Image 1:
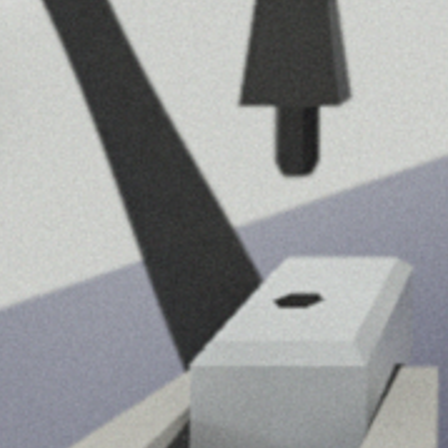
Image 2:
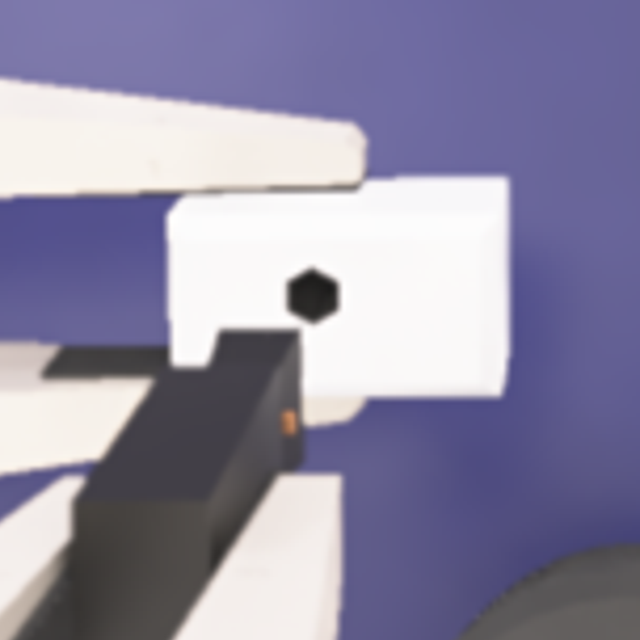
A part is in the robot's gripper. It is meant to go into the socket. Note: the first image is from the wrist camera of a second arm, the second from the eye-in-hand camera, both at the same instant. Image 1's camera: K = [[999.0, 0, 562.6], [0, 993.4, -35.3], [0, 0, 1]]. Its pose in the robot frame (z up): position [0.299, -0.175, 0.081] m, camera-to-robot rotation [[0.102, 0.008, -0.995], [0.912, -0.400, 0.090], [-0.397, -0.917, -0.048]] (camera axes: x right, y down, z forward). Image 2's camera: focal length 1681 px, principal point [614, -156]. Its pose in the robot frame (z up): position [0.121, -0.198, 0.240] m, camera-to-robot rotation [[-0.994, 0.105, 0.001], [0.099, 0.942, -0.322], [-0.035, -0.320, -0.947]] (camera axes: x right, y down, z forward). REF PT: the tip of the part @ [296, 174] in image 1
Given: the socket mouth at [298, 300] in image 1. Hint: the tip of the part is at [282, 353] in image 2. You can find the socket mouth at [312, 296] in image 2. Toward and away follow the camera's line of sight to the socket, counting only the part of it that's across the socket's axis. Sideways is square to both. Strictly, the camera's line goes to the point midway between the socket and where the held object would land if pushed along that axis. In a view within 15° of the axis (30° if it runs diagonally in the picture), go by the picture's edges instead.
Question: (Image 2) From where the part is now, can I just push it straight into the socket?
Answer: Yes. It's lined up and straight, so guide it straight in.
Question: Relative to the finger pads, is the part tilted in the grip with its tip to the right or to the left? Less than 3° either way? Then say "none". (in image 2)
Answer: none
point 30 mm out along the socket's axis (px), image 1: [298, 81]
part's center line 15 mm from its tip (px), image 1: [296, 65]
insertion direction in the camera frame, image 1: [0.00, 1.00, 0.01]
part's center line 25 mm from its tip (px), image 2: [224, 465]
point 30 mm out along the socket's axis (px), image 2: [256, 407]
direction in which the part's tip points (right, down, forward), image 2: [0.01, -0.09, 1.00]
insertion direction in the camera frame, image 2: [0.00, -0.08, 1.00]
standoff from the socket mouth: 17.2 mm
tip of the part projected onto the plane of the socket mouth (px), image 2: [312, 294]
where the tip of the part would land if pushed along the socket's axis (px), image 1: [297, 300]
